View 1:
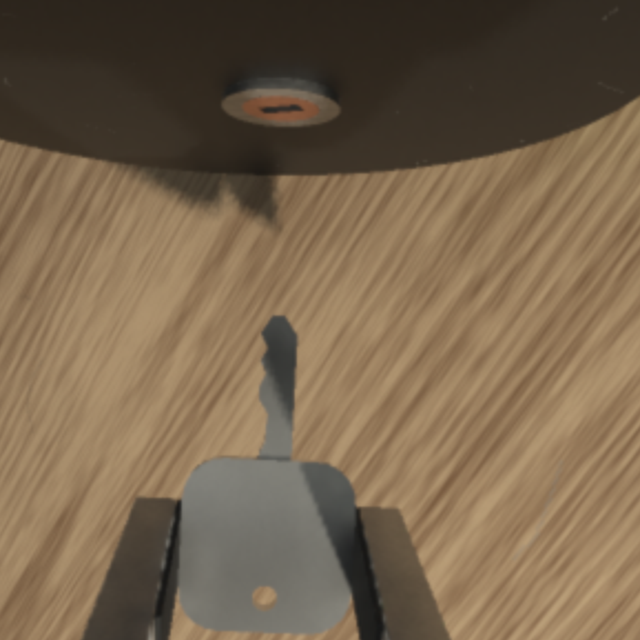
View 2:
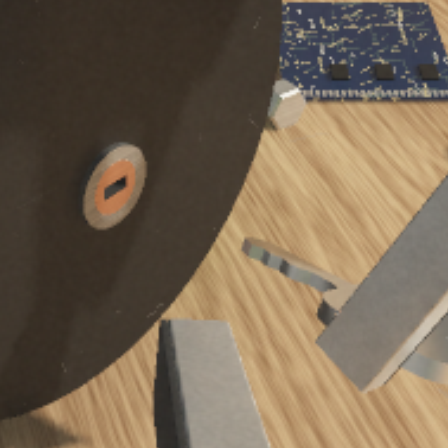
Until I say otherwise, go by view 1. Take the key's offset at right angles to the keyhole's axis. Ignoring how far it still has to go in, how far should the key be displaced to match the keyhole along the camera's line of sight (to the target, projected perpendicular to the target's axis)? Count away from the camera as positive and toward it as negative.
+1.7 mm
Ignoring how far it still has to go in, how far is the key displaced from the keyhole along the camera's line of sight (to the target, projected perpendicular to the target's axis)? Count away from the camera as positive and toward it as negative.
-1.7 mm
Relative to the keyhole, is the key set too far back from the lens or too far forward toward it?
Too far forward toward the lens, 1.7 mm.
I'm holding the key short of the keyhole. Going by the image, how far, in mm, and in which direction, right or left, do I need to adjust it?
1.1 mm, left
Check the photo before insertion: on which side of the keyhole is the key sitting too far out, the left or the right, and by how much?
The right, 1.1 mm
